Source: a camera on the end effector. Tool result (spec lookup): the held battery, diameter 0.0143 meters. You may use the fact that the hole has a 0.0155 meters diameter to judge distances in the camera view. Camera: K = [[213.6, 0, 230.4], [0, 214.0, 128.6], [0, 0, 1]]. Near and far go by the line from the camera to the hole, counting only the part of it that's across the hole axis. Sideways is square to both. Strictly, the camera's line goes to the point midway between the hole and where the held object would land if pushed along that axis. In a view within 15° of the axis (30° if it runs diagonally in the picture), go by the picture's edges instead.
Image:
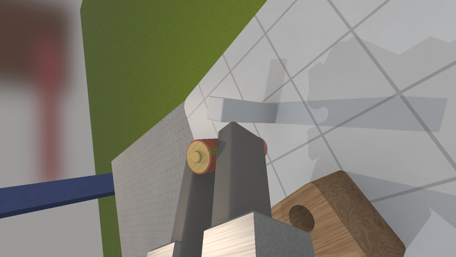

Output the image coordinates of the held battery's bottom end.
x=256, y=148

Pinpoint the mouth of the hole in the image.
x=301, y=219

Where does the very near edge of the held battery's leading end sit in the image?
x=266, y=143

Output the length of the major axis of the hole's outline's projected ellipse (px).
31 px

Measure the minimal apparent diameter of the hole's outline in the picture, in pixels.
23 px

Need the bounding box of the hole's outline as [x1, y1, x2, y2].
[288, 204, 314, 233]

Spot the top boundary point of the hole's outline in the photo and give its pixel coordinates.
x=295, y=205

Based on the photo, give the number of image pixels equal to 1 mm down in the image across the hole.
2.0

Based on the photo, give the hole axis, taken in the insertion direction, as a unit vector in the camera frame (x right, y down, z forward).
[0.71, -0.01, 0.70]

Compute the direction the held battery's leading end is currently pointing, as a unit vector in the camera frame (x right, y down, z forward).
[0.58, 0.01, 0.81]

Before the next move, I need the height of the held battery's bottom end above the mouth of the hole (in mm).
11.4 mm

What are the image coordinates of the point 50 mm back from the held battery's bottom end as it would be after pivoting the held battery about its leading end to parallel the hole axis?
x=184, y=156

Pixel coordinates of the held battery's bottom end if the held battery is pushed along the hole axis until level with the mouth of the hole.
x=267, y=147

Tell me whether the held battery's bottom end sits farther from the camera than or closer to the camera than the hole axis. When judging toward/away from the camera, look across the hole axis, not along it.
Farther

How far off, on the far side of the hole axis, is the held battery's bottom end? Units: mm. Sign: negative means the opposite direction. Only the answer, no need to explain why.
3.8

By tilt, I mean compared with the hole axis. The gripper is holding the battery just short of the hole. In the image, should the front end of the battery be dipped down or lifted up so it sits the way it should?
down

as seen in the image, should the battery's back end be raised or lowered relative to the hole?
it should be raised.

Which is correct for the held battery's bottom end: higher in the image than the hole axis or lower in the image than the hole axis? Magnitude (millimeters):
Higher, 44.8 mm

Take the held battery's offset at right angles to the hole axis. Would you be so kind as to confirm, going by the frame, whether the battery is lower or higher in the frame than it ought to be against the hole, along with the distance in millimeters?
Higher, 44.8 mm

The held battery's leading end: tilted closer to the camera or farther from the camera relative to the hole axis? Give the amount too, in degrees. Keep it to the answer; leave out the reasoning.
Farther, 9°

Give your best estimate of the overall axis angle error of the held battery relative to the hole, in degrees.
10°
